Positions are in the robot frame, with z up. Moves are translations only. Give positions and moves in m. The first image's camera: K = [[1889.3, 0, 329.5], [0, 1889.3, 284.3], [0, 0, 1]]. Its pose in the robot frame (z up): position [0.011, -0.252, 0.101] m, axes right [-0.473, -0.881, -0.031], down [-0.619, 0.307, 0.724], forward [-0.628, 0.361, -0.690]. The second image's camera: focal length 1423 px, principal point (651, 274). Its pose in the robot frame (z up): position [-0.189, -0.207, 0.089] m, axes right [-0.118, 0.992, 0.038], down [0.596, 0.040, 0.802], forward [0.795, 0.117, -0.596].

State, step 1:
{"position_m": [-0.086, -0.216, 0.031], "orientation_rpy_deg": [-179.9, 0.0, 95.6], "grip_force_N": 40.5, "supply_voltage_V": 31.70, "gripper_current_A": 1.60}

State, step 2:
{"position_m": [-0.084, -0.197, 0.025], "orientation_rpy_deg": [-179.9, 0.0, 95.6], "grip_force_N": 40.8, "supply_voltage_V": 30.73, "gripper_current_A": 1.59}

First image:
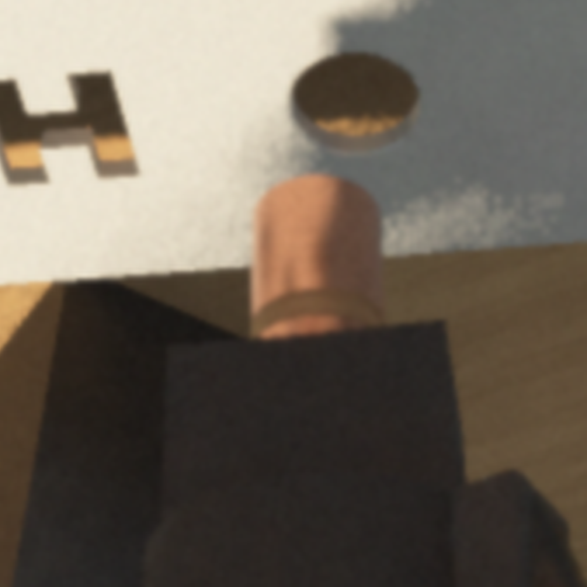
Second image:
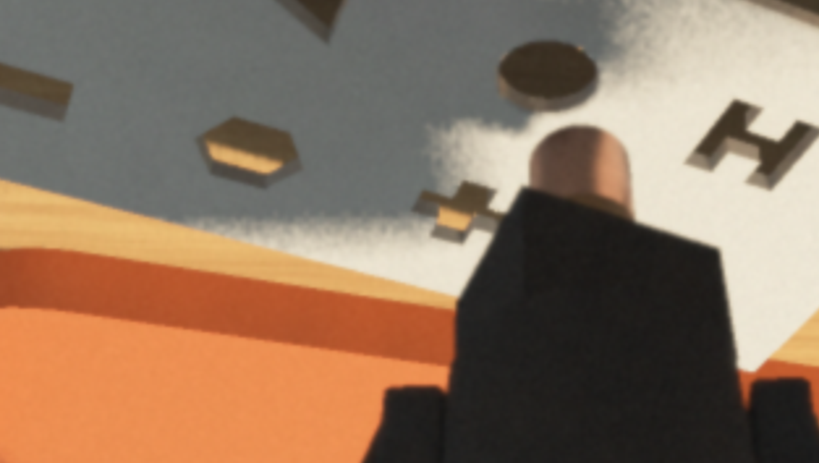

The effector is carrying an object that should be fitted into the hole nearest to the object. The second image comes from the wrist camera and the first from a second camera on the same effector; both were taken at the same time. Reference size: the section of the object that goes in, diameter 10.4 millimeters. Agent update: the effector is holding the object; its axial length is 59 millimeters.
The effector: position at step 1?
[-0.086, -0.216, 0.031]
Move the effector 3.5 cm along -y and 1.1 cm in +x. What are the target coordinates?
[-0.073, -0.232, 0.025]
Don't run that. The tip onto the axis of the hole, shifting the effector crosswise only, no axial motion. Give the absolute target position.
[-0.084, -0.200, 0.025]
